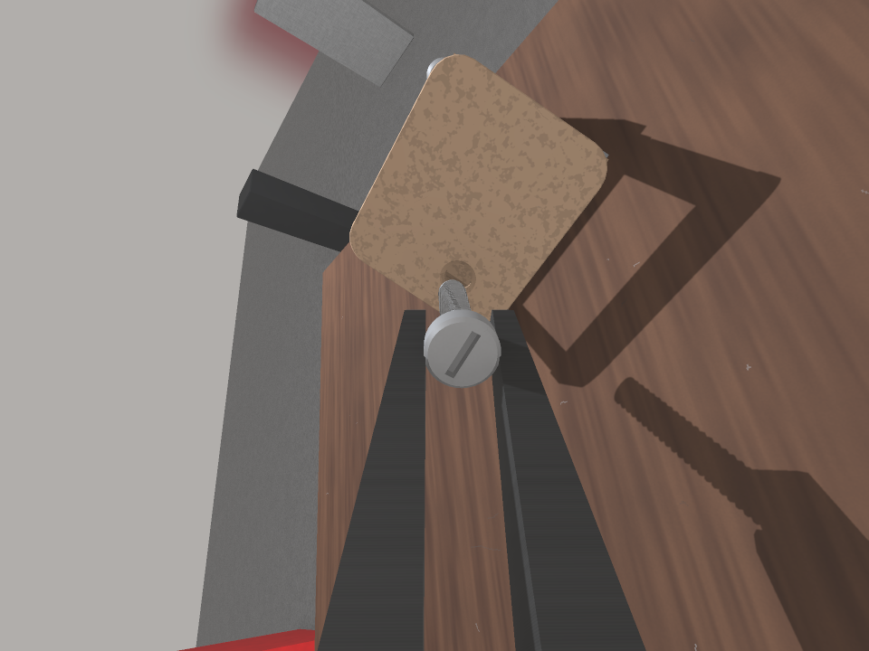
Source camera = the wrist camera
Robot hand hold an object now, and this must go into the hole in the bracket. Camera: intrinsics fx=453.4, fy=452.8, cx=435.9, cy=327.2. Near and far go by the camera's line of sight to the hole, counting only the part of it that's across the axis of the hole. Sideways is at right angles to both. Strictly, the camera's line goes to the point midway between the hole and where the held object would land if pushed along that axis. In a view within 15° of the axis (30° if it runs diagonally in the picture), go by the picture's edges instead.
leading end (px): [452, 292]
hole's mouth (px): [457, 278]
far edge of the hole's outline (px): [451, 289]
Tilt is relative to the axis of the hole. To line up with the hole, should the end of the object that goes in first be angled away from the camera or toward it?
toward
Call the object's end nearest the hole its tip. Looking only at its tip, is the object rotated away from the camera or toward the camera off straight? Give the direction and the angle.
Away from the camera, 8°
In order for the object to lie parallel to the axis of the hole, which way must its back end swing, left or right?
left
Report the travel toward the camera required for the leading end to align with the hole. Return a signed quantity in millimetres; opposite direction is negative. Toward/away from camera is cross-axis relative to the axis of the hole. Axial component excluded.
1.8
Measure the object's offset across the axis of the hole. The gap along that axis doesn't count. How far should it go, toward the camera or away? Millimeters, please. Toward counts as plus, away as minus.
+1.8 mm
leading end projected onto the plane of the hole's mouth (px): [457, 282]
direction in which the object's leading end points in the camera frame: [-0.01, -0.35, 0.94]
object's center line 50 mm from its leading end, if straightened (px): [425, 340]
